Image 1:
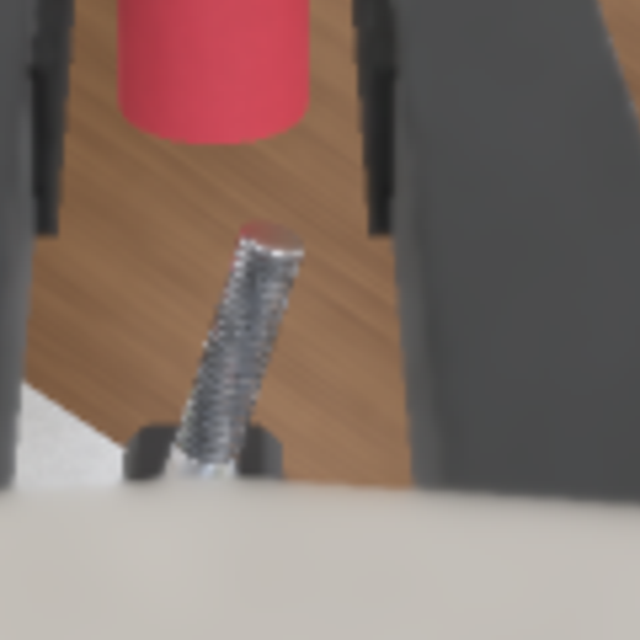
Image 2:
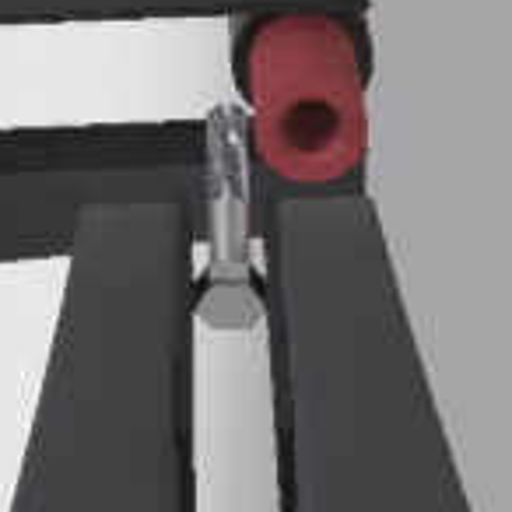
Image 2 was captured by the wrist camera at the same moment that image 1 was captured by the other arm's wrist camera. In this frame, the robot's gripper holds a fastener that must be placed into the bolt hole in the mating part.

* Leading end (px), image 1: (274, 236)
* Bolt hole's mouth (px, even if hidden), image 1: (213, 102)
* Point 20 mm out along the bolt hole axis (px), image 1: (213, 492)
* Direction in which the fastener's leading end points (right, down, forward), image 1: [0.27, -0.92, -0.30]
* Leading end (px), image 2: (226, 116)
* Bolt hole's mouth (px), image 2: (311, 130)
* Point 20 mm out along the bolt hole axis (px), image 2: (328, 247)
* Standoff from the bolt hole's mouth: 3.3 mm
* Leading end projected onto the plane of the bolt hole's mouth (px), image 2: (225, 98)
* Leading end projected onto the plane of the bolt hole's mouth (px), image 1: (274, 166)
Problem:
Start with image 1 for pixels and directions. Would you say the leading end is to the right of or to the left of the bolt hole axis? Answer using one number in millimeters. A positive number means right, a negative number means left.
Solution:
2.7
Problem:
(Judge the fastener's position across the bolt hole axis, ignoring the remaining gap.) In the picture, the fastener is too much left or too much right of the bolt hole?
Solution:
Too much right
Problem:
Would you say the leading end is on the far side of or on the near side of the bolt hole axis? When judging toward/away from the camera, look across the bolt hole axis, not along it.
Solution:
Near side
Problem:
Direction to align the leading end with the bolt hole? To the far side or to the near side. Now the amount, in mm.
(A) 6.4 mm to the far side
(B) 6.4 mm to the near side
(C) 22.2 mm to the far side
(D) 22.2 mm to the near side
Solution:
A
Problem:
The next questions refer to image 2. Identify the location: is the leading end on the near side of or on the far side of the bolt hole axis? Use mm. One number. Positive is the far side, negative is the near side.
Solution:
-3.2
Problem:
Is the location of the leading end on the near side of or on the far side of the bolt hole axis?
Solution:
Near side
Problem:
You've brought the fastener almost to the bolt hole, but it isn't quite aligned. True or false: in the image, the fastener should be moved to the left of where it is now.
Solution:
False
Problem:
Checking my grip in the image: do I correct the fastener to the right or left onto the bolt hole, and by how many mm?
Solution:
Right, 6.2 mm
